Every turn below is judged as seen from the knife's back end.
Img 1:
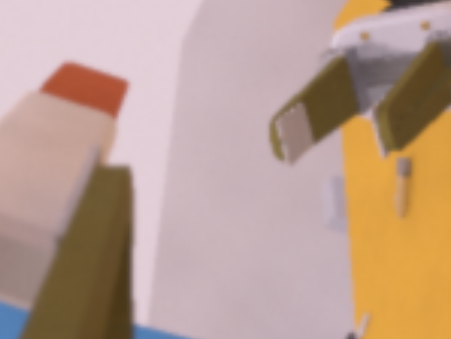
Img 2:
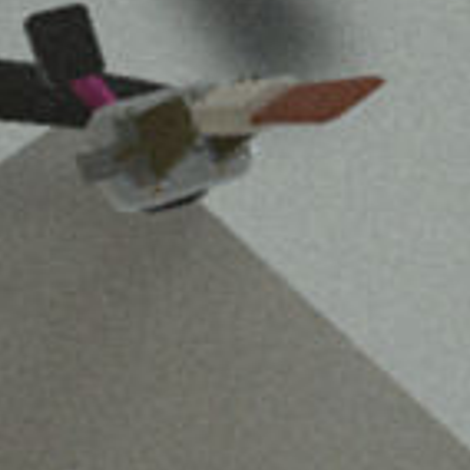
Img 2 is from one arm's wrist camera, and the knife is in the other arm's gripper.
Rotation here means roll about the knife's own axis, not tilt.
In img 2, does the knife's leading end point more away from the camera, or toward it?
Toward
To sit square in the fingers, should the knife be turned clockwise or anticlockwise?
Anticlockwise
